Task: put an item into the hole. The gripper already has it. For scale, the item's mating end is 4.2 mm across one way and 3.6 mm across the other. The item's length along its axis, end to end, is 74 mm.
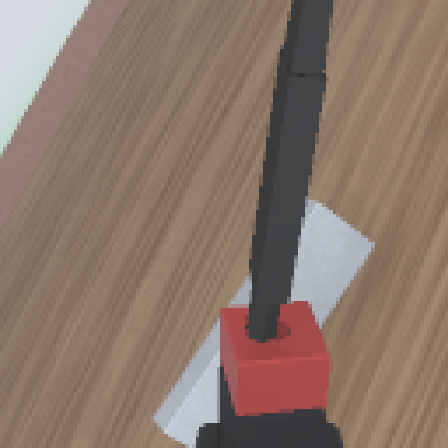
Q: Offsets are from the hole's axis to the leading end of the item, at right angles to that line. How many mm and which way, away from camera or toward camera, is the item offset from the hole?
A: 3 mm toward the camera.

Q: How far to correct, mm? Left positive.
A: -2 mm

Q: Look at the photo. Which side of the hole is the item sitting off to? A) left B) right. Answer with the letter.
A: A

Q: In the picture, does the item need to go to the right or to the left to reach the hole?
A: It needs to go to the right.

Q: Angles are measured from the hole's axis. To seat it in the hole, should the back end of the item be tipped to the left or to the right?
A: left
